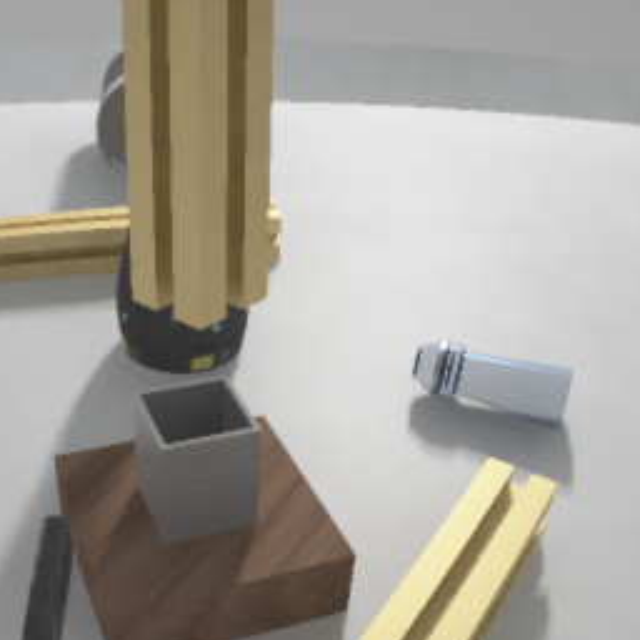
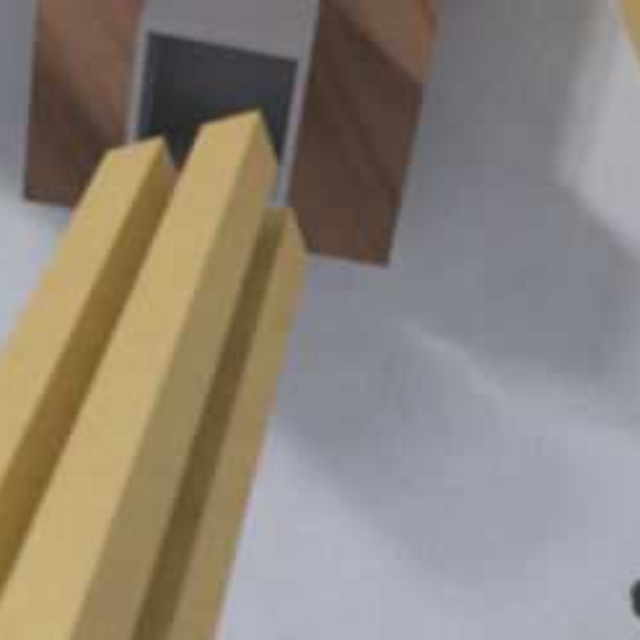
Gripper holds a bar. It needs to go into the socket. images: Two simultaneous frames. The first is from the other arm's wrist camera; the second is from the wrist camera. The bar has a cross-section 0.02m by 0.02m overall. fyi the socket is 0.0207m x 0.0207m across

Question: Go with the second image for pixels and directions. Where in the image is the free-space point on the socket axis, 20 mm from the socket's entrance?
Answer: [198, 173]
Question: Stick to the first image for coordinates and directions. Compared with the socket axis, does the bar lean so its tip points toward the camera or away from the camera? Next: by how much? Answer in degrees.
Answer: 2 deg toward
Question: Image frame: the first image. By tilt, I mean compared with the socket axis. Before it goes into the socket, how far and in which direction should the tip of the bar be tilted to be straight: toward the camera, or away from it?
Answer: 2° away from the camera
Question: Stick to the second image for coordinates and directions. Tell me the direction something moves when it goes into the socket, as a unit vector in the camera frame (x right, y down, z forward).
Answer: [0.03, -0.59, 0.81]
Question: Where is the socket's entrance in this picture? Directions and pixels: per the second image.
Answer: [213, 118]
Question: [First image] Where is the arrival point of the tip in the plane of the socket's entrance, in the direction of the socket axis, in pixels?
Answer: [199, 416]
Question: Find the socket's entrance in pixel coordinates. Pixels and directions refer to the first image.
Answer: [195, 410]
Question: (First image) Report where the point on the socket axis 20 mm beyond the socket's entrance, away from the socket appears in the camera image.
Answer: [195, 334]
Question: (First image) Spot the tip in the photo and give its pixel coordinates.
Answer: [199, 298]
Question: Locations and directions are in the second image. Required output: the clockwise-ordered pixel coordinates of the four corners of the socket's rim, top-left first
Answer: [148, 30], [299, 59], [275, 201], [131, 174]
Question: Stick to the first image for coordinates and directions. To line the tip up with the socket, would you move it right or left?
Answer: left
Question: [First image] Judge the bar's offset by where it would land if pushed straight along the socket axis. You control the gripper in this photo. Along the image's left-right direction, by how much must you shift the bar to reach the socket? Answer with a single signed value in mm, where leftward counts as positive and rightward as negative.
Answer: +0.9 mm
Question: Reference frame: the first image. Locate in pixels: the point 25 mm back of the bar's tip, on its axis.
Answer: [198, 185]
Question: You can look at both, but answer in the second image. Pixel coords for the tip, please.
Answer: [209, 206]
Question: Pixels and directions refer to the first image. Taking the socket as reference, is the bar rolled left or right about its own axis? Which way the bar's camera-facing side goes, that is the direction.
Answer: right
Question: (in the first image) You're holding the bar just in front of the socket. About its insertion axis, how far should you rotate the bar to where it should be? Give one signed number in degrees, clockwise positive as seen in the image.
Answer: +27°
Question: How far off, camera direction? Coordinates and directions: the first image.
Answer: 2.3 mm too close to the camera.
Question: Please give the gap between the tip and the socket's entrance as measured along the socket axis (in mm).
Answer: 30.1
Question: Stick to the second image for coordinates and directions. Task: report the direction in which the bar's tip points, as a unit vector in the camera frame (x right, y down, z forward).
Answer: [0.07, -0.58, 0.81]
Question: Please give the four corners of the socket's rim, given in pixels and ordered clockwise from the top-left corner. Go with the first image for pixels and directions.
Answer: [139, 394], [222, 379], [253, 427], [165, 444]
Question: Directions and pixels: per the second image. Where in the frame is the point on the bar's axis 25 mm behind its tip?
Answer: [178, 288]
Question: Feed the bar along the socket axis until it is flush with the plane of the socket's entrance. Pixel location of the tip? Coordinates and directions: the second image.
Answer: [231, 120]
